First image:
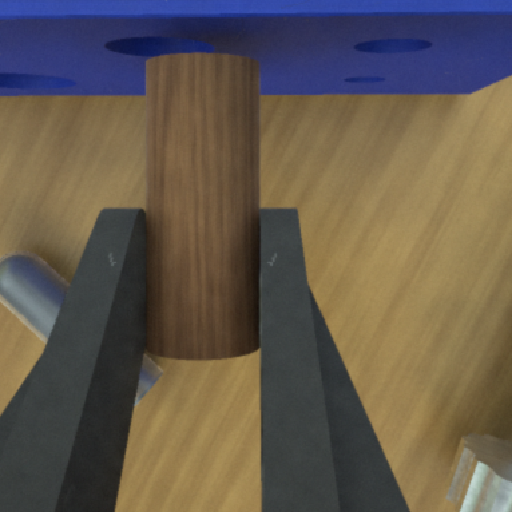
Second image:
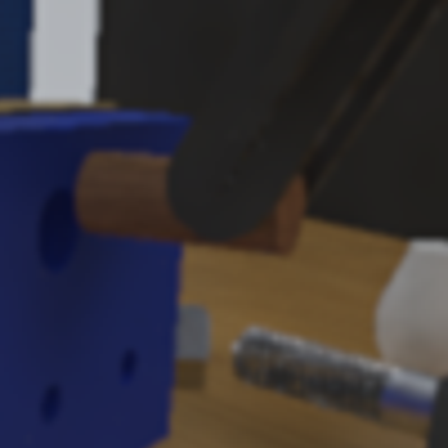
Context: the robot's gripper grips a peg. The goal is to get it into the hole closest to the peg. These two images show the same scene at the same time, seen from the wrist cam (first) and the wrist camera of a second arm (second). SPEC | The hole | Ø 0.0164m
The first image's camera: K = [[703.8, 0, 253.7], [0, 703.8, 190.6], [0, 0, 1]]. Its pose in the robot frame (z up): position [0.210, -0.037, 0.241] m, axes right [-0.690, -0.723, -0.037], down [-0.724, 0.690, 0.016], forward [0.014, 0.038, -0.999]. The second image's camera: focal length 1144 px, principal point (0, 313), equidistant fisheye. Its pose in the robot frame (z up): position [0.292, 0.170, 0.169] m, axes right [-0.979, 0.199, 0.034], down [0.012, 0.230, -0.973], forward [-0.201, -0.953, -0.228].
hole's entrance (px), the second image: (59, 230)
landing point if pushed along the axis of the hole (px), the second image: (79, 190)
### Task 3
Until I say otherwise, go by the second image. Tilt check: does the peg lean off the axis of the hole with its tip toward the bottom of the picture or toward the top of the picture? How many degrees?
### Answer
down, 0.7°
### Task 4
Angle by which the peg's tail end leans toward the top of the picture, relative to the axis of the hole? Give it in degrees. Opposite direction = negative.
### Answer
0.7
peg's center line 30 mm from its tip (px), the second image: (241, 207)
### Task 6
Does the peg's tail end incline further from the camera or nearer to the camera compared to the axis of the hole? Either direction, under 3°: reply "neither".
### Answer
neither
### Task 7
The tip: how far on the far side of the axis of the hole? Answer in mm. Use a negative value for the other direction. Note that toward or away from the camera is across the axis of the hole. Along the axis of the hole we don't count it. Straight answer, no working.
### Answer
6.1
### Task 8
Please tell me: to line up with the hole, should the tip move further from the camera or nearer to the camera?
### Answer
nearer
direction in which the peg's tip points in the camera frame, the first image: [0.00, -1.00, 0.00]
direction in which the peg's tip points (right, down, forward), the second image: [-0.85, -0.14, 0.51]
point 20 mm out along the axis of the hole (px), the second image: (155, 242)
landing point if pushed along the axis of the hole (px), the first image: (203, 38)
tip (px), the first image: (203, 63)
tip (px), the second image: (95, 192)
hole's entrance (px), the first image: (160, 48)
